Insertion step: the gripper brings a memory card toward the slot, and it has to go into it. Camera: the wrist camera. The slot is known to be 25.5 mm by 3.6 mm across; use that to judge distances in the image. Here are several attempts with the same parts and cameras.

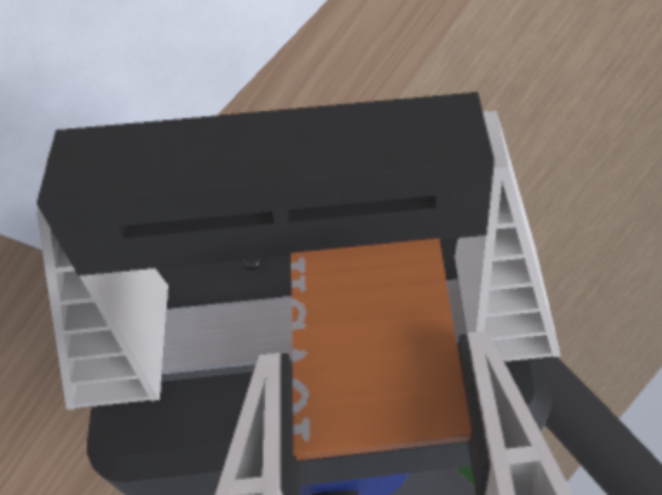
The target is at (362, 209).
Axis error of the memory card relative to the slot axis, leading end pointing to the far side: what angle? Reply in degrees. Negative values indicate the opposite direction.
0

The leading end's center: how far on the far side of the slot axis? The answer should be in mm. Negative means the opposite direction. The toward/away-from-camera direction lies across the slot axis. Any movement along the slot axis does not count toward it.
0

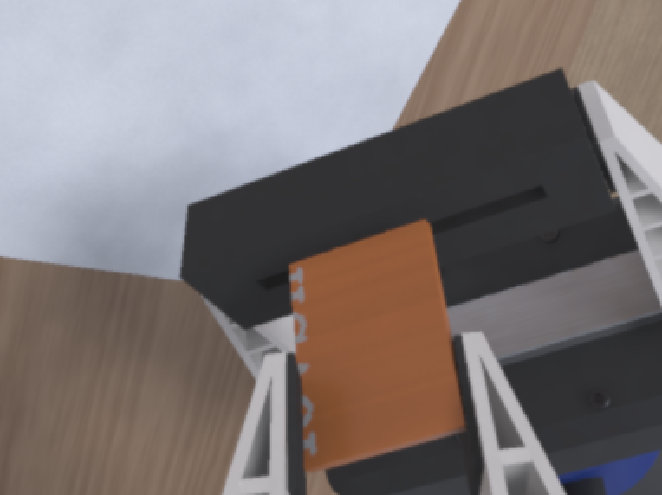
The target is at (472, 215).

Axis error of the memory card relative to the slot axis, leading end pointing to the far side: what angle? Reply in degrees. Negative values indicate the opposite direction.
-6

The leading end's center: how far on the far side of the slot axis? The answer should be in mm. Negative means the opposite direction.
-3

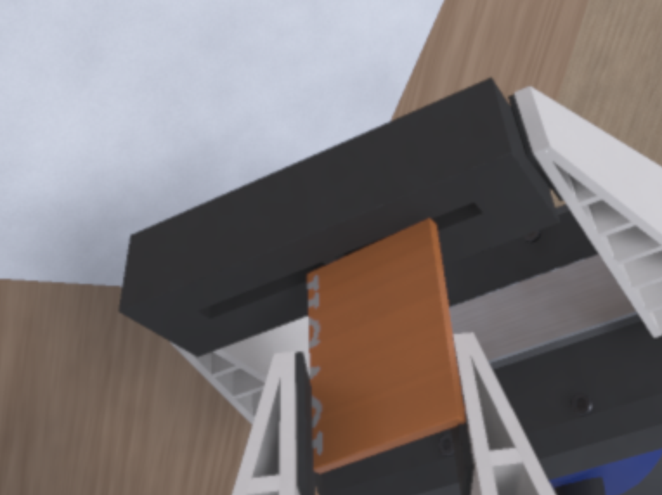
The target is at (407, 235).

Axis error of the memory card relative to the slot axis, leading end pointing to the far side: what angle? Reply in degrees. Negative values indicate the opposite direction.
+1

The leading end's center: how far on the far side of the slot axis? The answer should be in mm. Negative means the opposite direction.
+2

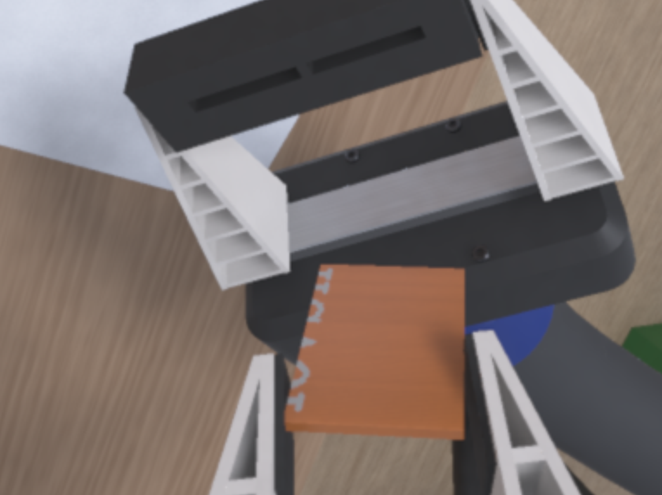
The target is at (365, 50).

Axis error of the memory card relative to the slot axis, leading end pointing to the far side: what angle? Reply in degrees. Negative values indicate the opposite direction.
+17

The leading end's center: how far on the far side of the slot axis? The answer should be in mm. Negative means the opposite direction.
+5

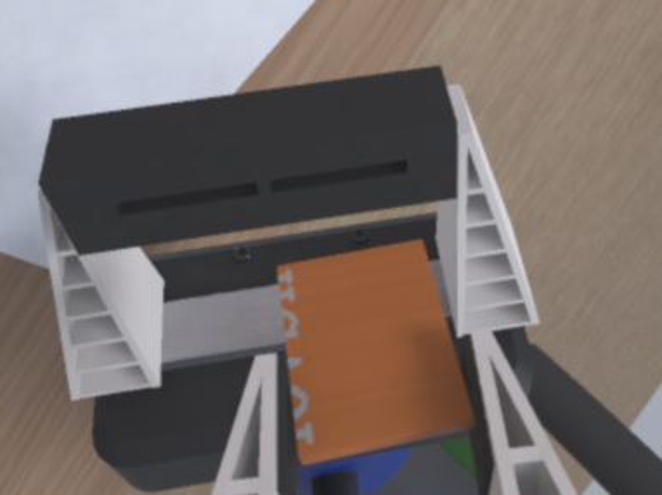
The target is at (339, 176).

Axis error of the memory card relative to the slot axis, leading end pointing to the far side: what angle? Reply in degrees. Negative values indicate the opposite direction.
+2

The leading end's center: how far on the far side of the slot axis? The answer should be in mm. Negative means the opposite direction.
-3

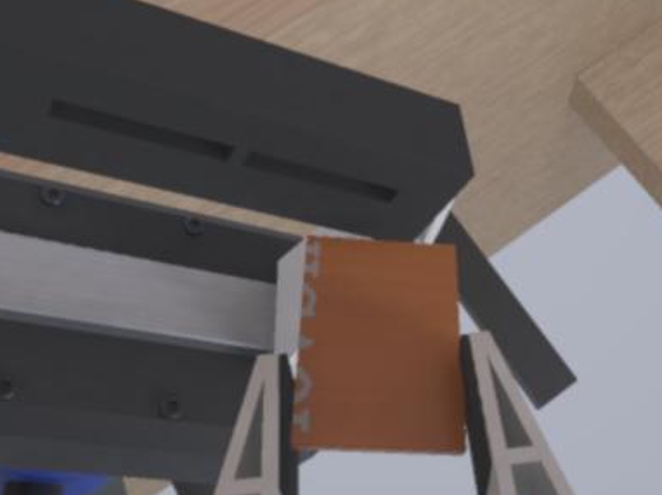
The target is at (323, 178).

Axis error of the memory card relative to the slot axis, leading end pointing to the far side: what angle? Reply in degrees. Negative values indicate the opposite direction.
-5

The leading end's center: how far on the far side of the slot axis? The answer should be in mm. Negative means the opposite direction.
+11

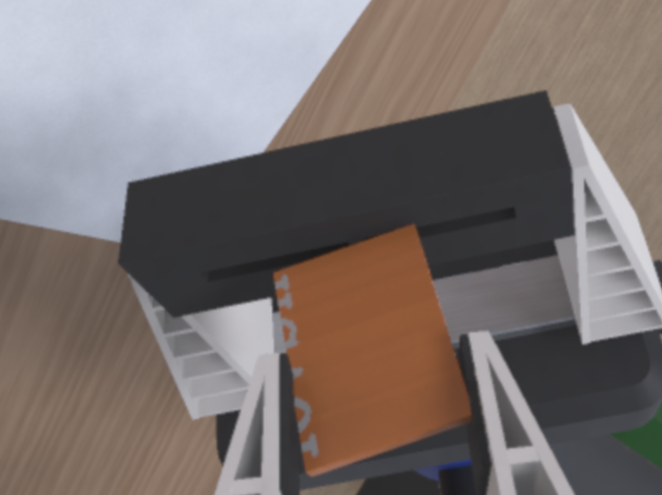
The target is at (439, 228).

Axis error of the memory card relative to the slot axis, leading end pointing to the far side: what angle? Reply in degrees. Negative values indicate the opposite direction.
+3

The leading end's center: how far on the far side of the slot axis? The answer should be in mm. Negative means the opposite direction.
0

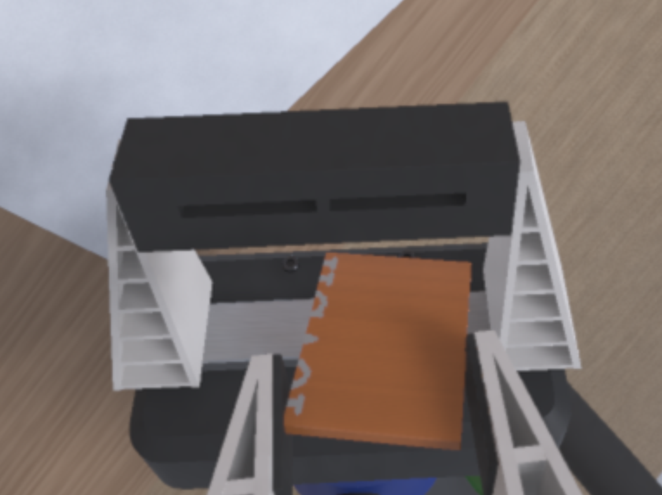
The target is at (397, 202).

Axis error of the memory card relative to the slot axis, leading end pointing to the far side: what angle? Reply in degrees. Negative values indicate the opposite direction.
+8

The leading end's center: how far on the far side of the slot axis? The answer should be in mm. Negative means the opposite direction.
-5
